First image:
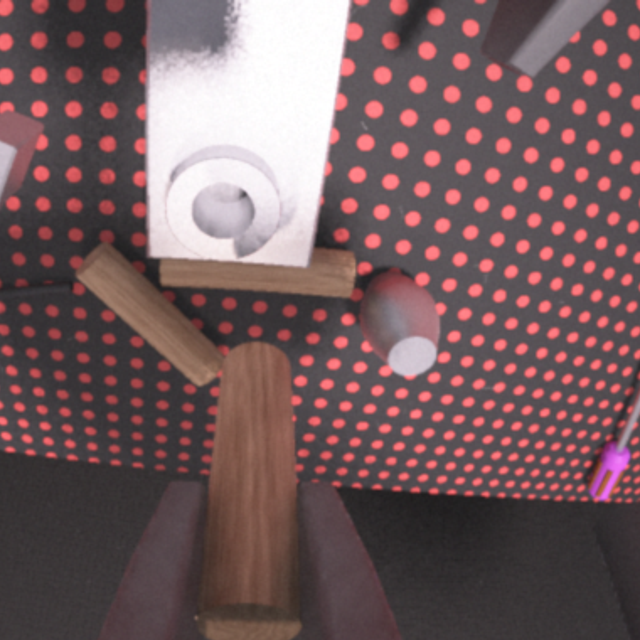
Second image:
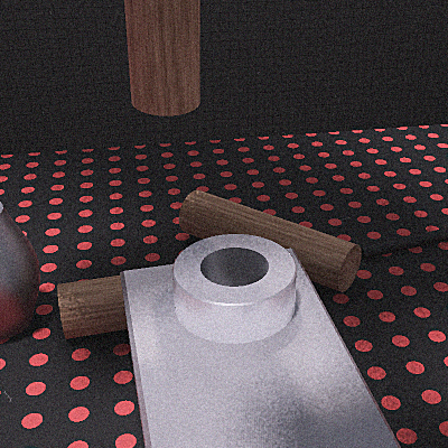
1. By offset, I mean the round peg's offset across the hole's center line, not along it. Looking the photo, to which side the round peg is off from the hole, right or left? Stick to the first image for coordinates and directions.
Right
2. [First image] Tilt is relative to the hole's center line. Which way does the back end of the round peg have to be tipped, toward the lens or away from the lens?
Away from the lens
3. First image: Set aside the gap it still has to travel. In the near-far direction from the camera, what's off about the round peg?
It's too far from the camera.
